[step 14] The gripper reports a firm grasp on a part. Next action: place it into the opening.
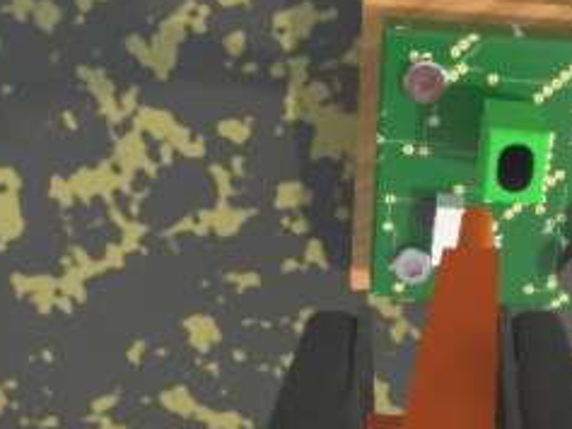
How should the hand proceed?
Tilt the part's back end 6 deg right, pivoting on its tip. Twist it 4 deg clockwise, as seen from its back end. Shift the part 5 mm right and 3 mm toward the camera. Then slide it straight in.
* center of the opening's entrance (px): [515, 168]
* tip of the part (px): [476, 226]
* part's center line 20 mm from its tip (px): [464, 322]
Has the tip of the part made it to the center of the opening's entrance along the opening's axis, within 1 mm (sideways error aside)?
no
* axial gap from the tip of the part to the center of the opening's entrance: 7 mm
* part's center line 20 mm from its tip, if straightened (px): [485, 313]
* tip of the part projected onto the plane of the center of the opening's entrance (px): [474, 202]
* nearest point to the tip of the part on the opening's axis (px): [520, 190]
